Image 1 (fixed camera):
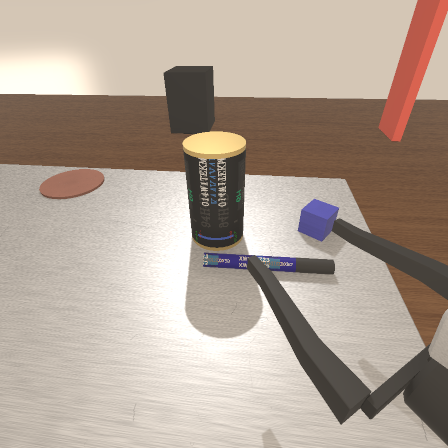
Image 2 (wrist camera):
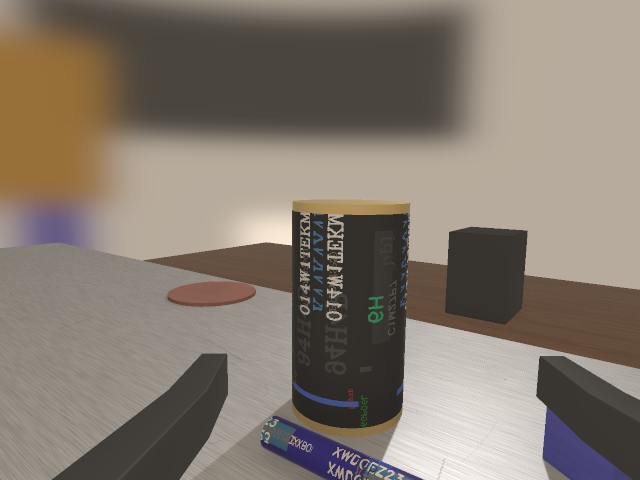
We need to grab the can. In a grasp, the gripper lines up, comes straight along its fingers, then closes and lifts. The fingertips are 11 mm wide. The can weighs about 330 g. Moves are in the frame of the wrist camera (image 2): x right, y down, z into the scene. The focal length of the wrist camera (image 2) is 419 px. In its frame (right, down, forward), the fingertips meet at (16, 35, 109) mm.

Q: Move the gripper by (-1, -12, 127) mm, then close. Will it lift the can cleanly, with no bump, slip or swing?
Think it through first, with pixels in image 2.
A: Open fingertips: (275, 280) and (419, 281)
Their height above the table: 78 mm
Way in: clear.
The fingers overlap it by 27 mm from their tips.
Width at the pads: 64 mm
Once gripped, the pads press on it about 15° from head-on.
Weight: about 330 g
Center of mass: (348, 306)
The pads can hold that.
Answer: Yes.

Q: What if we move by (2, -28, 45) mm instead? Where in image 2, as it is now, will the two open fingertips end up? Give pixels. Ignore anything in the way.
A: (259, 257) and (478, 259)

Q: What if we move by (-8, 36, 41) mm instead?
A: (230, 437) and (456, 438)

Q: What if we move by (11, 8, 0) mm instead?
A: (268, 405) and (578, 407)

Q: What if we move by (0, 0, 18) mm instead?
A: (240, 355) and (506, 357)

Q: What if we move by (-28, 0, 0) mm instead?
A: (121, 374) and (432, 376)

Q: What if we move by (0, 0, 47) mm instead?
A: (255, 333) and (472, 335)

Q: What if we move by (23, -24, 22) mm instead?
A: (317, 275) and (576, 277)

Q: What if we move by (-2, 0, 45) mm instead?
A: (248, 335) and (467, 336)
